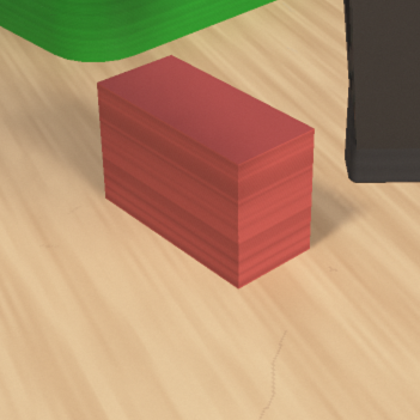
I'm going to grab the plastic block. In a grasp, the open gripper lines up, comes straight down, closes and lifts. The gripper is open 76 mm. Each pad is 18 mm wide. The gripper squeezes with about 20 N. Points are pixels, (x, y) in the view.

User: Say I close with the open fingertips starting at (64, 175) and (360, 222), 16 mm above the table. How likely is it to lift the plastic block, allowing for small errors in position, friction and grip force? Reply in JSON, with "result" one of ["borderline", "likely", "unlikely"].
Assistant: {"result": "borderline"}
